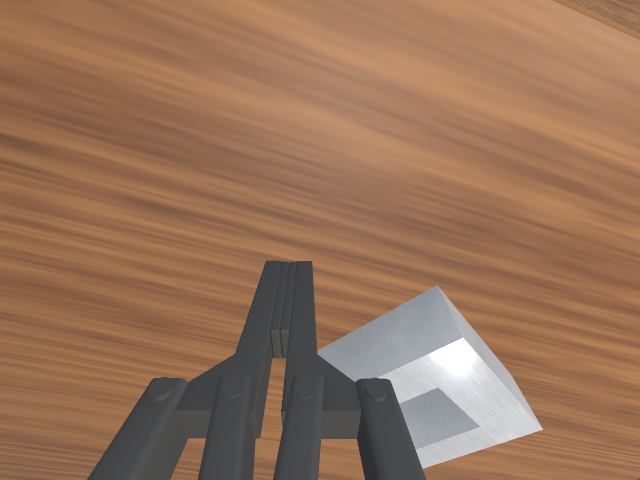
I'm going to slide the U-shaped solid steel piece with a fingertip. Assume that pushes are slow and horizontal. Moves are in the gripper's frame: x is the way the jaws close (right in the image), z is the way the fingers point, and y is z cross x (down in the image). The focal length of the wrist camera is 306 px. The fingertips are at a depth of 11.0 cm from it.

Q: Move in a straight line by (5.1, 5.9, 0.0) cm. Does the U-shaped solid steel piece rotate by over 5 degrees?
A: No

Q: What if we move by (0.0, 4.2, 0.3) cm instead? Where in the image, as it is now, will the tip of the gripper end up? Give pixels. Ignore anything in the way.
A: (294, 344)

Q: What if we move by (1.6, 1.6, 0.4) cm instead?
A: (331, 299)

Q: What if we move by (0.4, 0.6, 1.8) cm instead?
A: (303, 258)
